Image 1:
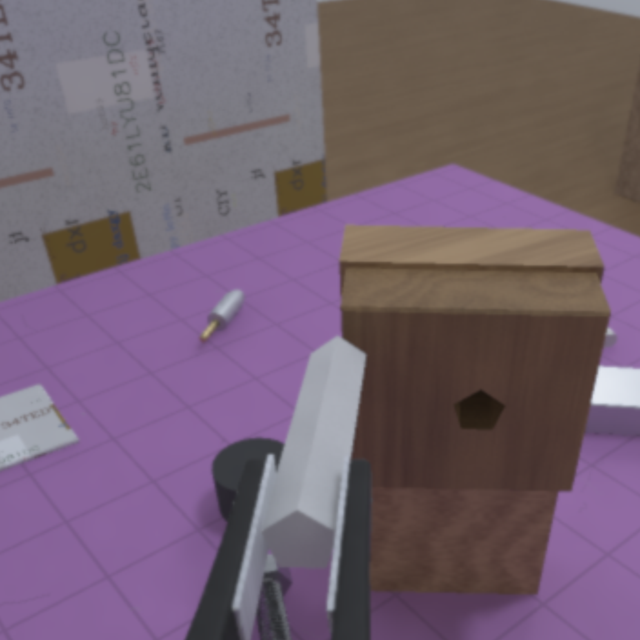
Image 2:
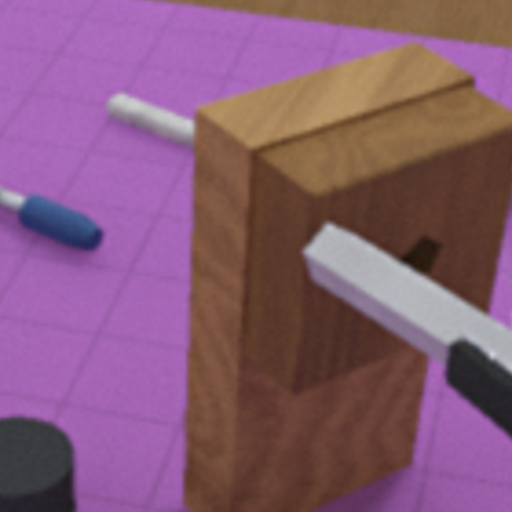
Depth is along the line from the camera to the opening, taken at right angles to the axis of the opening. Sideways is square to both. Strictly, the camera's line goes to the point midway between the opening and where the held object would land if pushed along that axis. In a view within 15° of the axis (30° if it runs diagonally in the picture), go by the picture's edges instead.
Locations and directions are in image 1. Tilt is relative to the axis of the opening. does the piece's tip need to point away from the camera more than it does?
no
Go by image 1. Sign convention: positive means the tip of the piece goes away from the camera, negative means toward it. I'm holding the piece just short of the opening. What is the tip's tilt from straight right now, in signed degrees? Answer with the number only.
6
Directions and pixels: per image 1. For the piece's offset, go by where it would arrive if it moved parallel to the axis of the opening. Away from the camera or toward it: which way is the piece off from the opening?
toward
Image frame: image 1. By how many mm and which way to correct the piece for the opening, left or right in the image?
33.4 mm right
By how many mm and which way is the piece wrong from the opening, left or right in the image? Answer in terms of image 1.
33.4 mm left
